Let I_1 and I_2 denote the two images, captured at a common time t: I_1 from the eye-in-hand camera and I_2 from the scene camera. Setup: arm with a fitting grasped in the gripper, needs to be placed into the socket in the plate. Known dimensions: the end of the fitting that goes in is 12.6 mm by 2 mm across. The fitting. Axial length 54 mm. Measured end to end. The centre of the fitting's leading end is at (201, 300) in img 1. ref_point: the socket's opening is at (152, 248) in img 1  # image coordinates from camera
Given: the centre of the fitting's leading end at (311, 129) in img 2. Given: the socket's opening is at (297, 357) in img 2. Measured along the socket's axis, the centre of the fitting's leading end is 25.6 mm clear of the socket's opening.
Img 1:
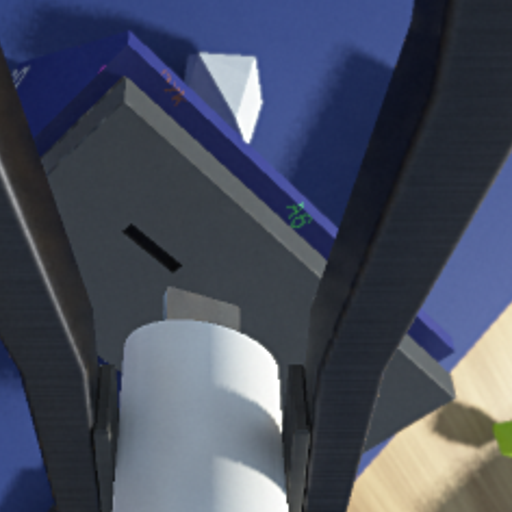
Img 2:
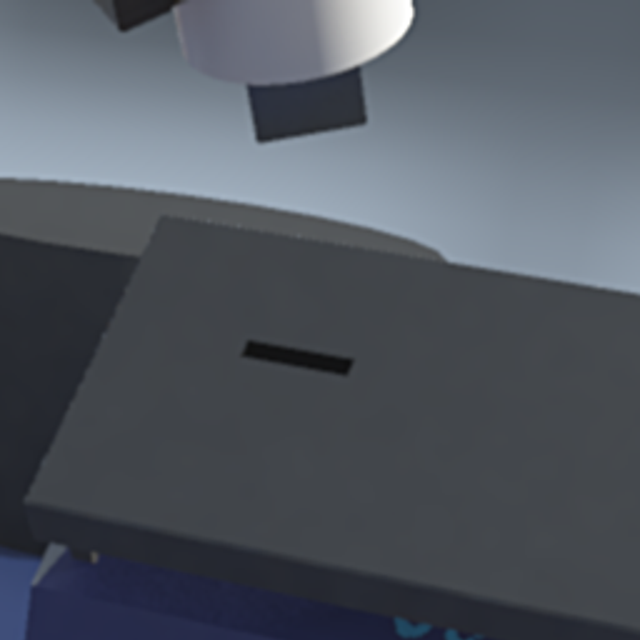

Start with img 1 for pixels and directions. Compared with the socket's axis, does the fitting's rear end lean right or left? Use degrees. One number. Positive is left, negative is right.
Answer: 0

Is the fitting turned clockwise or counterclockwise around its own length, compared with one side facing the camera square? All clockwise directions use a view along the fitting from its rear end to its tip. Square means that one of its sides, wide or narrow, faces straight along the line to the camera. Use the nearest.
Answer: Clockwise

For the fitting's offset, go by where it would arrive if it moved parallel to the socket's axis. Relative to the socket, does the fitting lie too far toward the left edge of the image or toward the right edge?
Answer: It lies too far toward the right edge.

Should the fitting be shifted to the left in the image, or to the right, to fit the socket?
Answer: It should be shifted to the left.

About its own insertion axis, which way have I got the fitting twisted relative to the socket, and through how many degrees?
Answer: Counterclockwise, through 26 degrees.

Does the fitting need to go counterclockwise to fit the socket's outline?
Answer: No

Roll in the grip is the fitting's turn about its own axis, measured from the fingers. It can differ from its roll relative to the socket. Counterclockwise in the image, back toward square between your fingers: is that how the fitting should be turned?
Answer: Yes

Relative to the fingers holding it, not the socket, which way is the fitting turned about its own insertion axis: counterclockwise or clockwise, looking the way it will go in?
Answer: Clockwise

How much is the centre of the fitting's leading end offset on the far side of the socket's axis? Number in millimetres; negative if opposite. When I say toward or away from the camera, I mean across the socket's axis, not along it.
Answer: -8.8

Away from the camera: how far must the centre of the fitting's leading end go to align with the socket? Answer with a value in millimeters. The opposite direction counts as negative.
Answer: +8.8
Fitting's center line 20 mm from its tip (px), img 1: (201, 383)
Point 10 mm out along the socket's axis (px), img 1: (150, 282)
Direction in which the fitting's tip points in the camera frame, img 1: [0.00, -0.75, 0.66]
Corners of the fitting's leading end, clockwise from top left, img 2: (257, 132), (363, 113), (365, 125), (259, 144)
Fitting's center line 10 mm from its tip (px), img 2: (301, 64)
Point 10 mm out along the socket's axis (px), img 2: (287, 302)
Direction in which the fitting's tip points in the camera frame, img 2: [0.19, 0.58, 0.79]
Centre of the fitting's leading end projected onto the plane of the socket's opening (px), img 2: (334, 280)
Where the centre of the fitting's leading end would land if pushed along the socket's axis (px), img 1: (201, 210)
